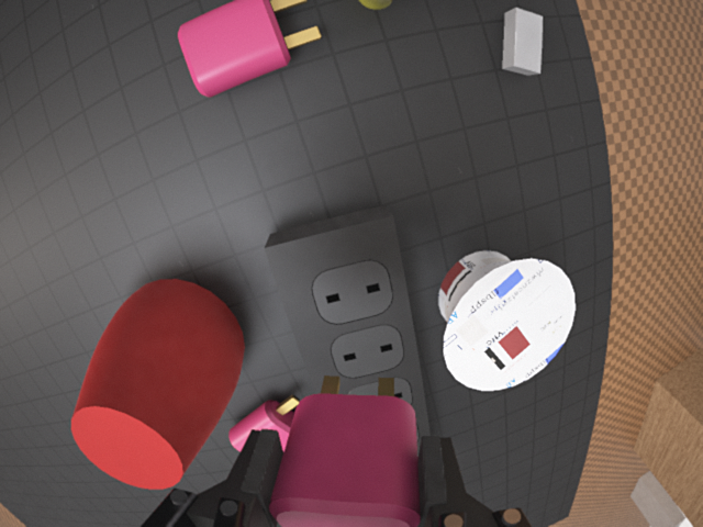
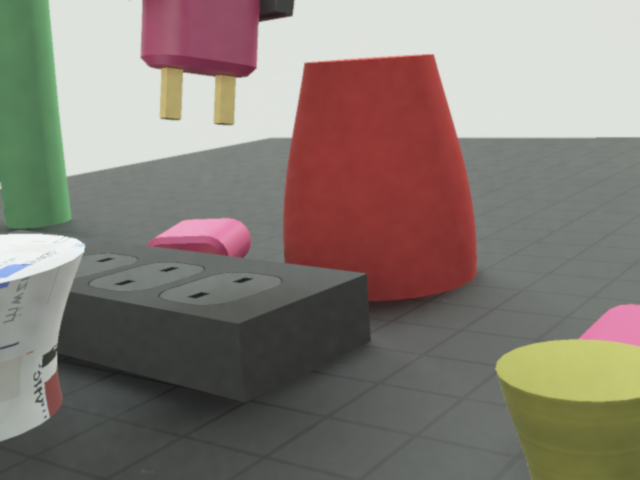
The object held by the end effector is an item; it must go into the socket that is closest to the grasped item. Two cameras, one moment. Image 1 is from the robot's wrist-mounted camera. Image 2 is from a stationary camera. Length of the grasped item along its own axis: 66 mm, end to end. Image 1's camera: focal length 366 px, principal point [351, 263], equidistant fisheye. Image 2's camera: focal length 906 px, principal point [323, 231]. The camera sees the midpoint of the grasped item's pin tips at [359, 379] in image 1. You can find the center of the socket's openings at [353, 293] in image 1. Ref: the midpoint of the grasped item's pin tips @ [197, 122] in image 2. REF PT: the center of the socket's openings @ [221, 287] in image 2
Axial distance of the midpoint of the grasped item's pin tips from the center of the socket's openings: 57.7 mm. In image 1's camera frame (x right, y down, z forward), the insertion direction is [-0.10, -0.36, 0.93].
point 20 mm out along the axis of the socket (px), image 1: [357, 311]
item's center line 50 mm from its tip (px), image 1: [347, 483]
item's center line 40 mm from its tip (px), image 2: [202, 8]
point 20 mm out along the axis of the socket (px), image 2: [216, 232]
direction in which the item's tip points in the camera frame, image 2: [-0.04, 1.00, 0.05]
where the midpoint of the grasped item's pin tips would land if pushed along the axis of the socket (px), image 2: [212, 280]
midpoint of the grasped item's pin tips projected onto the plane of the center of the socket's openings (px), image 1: [347, 312]

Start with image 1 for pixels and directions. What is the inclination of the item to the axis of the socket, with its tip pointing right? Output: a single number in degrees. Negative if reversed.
11

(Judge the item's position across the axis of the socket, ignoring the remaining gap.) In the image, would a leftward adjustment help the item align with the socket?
No

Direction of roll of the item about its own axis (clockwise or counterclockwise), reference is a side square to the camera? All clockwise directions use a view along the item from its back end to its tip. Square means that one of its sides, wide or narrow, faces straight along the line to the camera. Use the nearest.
counterclockwise

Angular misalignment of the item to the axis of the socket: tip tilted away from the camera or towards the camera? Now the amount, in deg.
towards, 1 degree

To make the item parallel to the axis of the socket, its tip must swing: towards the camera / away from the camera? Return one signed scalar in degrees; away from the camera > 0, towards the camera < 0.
1

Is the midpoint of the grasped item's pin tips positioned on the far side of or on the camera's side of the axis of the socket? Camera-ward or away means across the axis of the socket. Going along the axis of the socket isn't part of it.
far side

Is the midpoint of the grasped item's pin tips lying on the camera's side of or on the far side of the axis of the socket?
far side

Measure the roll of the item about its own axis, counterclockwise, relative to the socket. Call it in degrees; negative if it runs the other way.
-11

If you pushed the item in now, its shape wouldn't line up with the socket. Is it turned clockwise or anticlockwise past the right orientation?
It's turned clockwise past it.

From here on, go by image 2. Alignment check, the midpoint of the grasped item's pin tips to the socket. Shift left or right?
right

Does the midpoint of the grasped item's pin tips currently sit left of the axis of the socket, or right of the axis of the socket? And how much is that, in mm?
left, 3 mm
